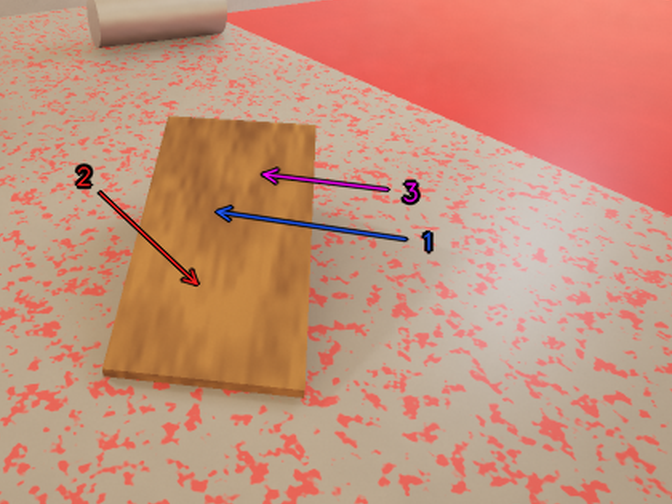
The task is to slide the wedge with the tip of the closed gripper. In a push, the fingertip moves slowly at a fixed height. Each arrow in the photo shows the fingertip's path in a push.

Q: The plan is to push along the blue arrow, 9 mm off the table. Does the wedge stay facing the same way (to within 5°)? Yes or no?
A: No

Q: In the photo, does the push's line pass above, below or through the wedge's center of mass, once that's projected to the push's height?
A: Above it

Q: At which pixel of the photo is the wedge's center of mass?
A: (229, 223)

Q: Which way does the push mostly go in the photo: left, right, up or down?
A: left

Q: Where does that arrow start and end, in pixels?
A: From (405, 239) to (217, 211)
